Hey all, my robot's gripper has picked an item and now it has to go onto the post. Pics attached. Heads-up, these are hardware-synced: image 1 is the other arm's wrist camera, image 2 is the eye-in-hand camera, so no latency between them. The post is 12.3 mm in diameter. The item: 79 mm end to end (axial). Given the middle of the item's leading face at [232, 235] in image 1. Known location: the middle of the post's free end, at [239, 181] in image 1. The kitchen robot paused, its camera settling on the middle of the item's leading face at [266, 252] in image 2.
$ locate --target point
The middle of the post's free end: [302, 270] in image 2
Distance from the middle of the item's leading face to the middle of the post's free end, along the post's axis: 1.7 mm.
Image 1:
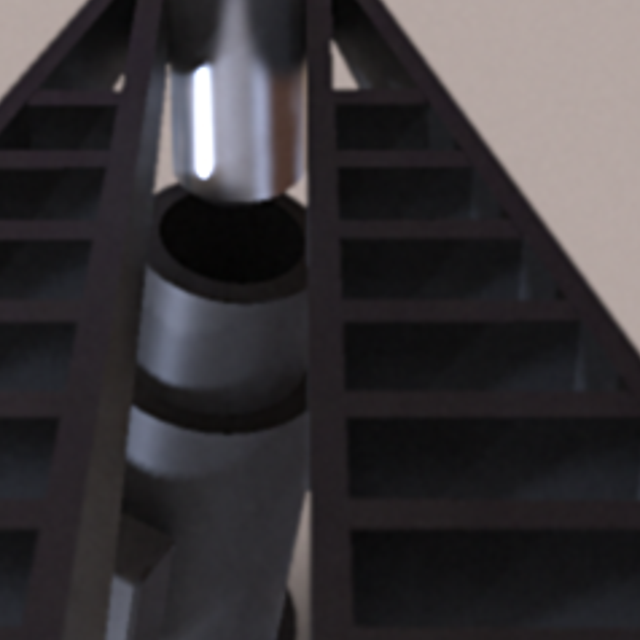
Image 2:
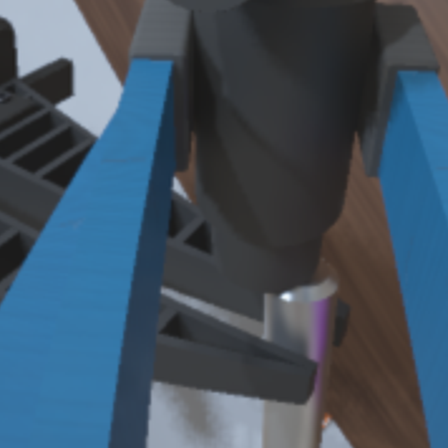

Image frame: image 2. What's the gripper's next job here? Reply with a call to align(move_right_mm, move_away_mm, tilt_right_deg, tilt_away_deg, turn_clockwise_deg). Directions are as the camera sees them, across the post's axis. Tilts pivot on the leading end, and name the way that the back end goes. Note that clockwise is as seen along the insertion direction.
align(6.1, -2.0, -2, 10, 0)
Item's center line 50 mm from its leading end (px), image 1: [171, 606]
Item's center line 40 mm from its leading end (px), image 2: [282, 37]
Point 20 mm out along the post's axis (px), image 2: [309, 163]
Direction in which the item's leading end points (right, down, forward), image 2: [-0.10, 0.80, 0.59]
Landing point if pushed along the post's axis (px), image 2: [266, 260]
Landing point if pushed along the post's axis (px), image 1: [231, 219]
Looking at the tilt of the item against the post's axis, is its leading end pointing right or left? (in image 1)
Right
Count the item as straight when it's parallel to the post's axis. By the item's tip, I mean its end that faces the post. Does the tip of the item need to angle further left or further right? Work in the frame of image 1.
Further left
